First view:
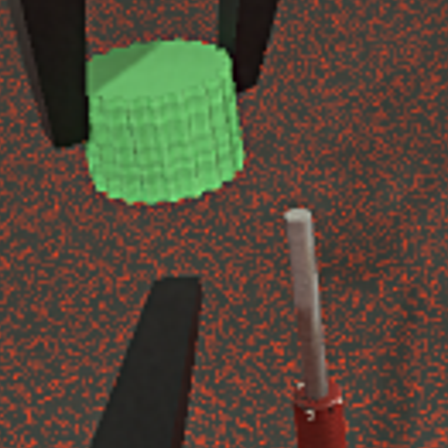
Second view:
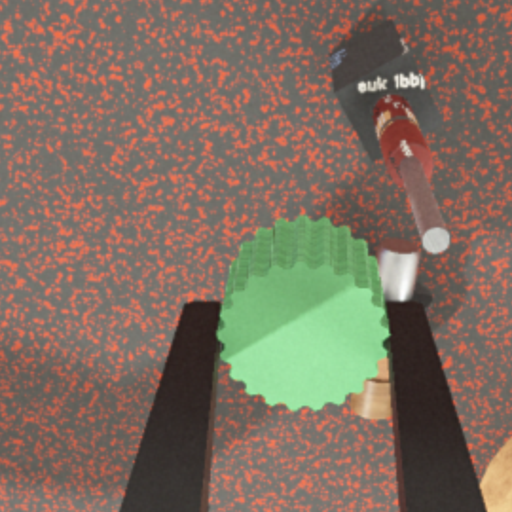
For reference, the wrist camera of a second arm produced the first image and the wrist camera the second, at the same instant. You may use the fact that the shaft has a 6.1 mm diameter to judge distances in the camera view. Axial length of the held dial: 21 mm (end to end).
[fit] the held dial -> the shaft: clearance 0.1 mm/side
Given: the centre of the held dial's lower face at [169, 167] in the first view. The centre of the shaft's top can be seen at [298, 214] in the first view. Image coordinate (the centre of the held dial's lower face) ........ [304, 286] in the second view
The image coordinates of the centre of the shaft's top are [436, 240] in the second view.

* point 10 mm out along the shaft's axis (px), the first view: [294, 175]
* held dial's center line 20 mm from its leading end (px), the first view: [151, 73]
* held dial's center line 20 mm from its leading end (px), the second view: [303, 336]
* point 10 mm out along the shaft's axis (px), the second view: [442, 259]
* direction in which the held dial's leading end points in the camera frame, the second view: [0.02, -0.46, 0.89]
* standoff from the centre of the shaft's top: 22.1 mm
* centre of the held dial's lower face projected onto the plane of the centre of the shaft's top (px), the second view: [304, 242]
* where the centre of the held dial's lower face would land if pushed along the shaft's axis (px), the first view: [185, 260]
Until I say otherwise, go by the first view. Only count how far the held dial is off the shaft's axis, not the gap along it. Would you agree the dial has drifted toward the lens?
Yes
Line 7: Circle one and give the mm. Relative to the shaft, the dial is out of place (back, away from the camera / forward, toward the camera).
Forward, toward the camera, 13.8 mm
